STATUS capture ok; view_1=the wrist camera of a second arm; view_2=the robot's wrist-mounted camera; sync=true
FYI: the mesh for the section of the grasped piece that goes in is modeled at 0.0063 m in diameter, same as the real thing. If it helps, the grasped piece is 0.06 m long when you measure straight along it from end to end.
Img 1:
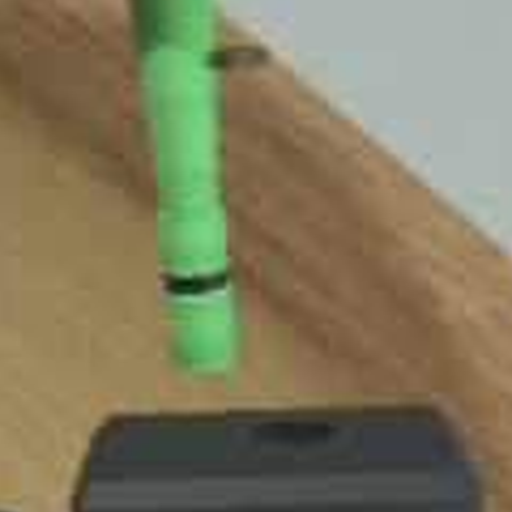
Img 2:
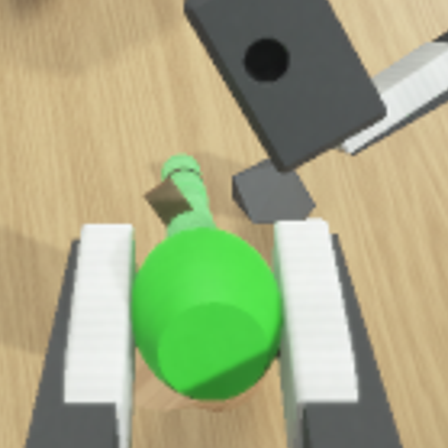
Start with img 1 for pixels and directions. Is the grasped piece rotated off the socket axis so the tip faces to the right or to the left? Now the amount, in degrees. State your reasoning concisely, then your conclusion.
Tip at [203, 361]
30 mm back along its center line: [173, 32]
If it were straight, that would be at [188, 31]
The difference has a component of 13.8 px to the left
At about 11.3 px/mm, that's 13.8 / 11.3 = 1.2 mm
Its rear end leans asin(1.2 / 30) = 2° that way, so its tip points to the right
Answer: Right, 2 deg
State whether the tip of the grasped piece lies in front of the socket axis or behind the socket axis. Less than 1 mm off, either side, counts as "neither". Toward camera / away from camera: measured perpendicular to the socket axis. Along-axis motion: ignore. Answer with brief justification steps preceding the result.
Tip at [203, 361], socket at [294, 429]
Gap along the axis ≈ 0.3 mm
Pushed straight in, it lands at [203, 364]
Its miss has a component of 67.0 px away from the viewer
Scale that way ≈ 3.26 px/mm
Offset = 67.0 / 3.26 = 20.6 mm
Answer: Behind
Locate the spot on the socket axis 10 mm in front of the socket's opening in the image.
[292, 311]
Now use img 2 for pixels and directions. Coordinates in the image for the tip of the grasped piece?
[180, 172]
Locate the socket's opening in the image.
[266, 61]
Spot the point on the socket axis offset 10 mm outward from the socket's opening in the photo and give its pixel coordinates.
[271, 73]
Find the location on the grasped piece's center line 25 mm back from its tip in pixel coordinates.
[190, 227]
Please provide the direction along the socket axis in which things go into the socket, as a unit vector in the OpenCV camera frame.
[0.05, -0.31, 0.95]
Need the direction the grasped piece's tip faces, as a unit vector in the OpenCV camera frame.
[-0.01, -0.32, 0.95]
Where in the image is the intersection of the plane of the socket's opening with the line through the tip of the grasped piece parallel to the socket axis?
[180, 171]
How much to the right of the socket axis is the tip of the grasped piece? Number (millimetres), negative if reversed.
-13.0
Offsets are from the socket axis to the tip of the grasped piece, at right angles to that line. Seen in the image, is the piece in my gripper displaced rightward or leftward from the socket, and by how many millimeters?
Leftward, 13.0 mm
